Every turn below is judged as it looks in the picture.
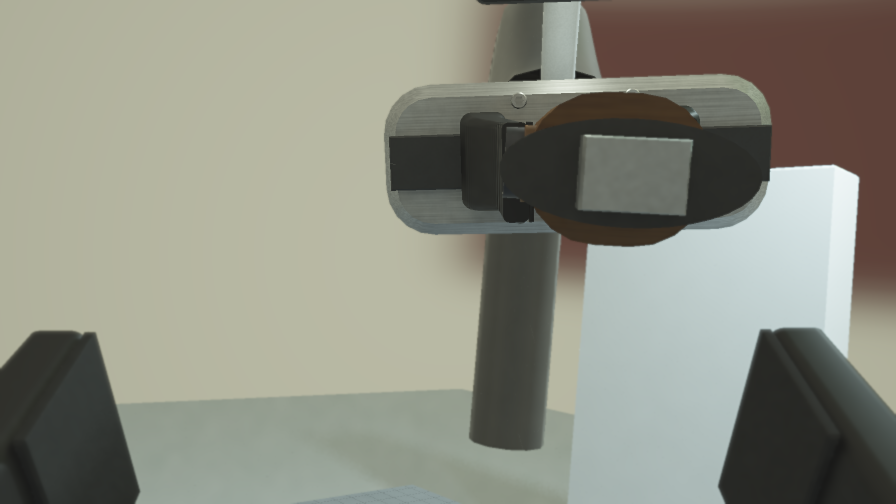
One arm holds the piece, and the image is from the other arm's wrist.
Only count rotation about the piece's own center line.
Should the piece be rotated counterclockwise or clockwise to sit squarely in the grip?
Counterclockwise
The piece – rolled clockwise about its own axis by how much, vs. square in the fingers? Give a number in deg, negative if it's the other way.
4.3
